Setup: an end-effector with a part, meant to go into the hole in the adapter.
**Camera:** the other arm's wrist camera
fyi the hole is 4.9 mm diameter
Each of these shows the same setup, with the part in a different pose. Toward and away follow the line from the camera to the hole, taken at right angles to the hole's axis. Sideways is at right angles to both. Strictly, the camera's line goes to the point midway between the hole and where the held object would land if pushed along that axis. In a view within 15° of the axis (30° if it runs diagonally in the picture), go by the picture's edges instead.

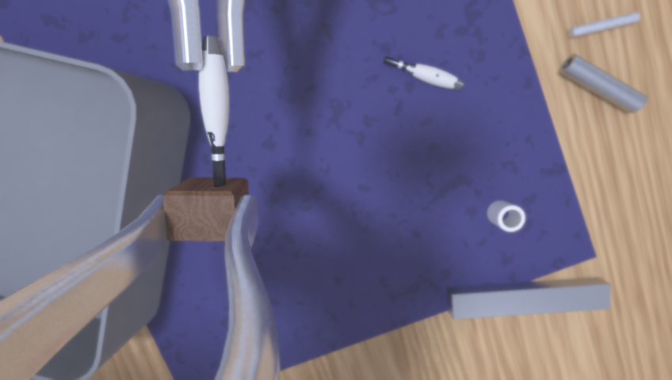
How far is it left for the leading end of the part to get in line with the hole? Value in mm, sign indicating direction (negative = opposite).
0
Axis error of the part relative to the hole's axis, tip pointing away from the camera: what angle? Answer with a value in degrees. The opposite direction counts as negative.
0
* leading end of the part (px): [220, 185]
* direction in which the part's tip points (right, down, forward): [-0.02, 0.97, 0.25]

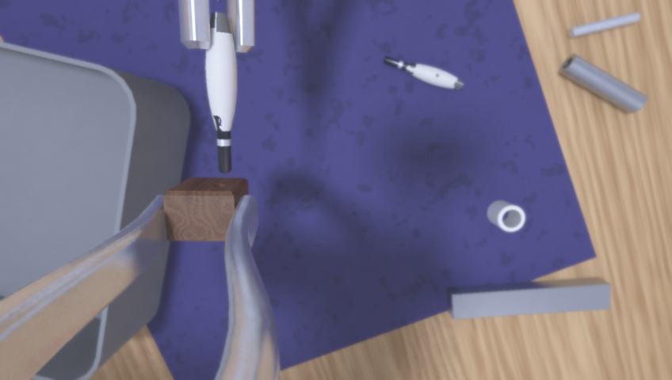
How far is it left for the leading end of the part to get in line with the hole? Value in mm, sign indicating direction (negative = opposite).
2
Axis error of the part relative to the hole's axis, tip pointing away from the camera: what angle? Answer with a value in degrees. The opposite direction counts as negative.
3
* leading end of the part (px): [225, 171]
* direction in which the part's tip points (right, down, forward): [-0.05, 0.96, 0.29]

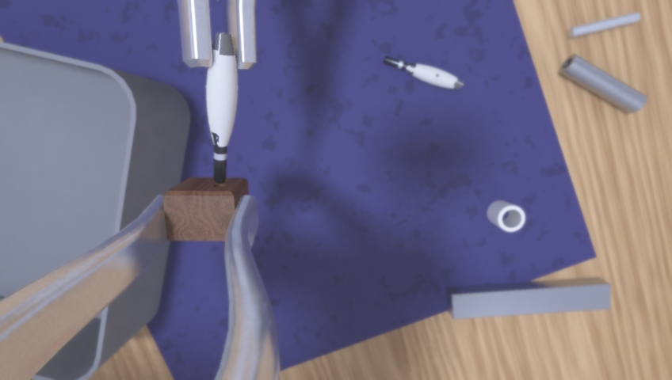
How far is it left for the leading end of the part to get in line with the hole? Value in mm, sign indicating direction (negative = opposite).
0
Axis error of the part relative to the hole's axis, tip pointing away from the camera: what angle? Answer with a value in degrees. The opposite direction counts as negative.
15
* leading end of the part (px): [219, 181]
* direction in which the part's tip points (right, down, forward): [-0.17, 0.88, 0.45]

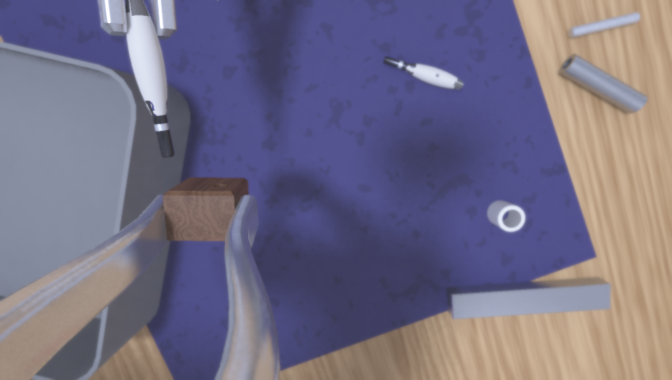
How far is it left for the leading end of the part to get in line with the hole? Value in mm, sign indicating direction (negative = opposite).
-17
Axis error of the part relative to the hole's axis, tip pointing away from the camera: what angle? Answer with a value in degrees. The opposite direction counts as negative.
2
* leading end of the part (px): [168, 156]
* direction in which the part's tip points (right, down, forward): [0.07, 0.95, 0.31]

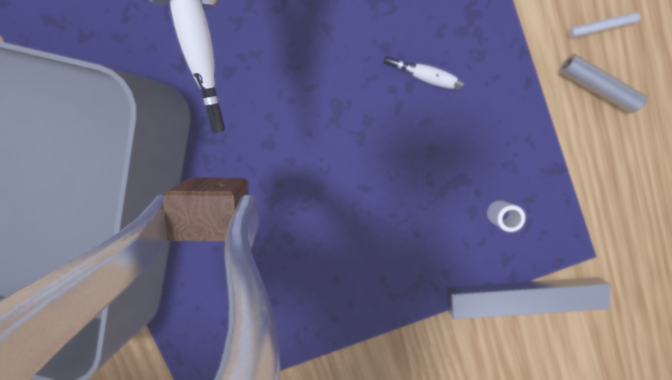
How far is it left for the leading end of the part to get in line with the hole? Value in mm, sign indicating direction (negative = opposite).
1
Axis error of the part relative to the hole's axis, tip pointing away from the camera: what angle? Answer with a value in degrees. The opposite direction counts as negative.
3
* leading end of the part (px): [219, 131]
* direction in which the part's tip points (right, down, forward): [0.15, 0.93, 0.34]

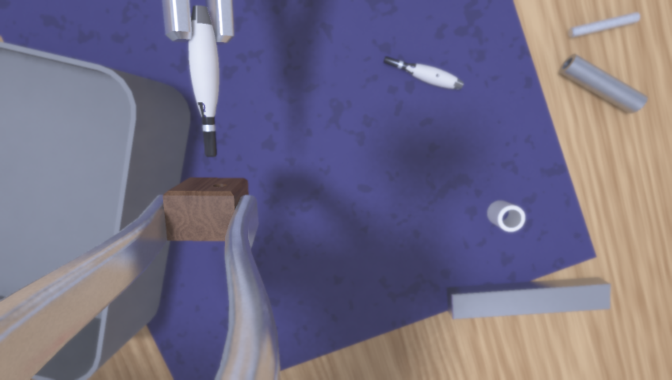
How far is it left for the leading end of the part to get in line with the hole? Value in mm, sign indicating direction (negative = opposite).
-2
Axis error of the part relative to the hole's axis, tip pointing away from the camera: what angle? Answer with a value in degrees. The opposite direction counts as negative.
0
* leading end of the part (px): [211, 156]
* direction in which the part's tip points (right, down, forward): [-0.01, 0.97, 0.25]

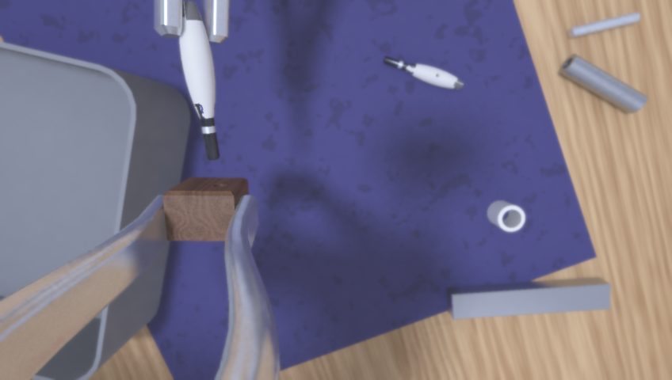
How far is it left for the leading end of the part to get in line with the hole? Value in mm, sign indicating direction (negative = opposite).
-2
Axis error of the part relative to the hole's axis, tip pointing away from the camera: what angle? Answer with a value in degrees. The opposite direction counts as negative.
1
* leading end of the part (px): [213, 159]
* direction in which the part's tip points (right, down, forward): [0.07, 0.96, 0.29]

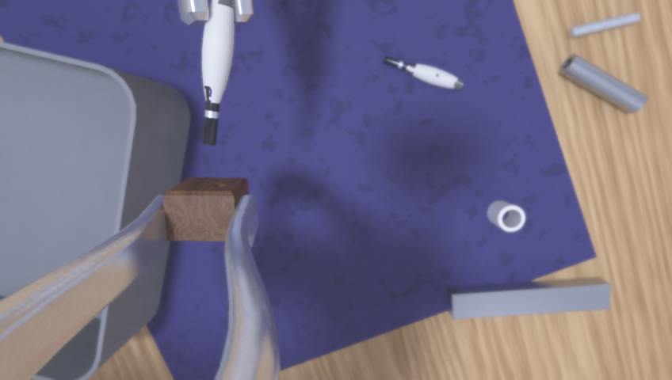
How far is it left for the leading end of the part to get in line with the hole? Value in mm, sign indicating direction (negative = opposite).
-3
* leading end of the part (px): [209, 144]
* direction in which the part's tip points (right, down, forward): [-0.17, 0.96, 0.24]
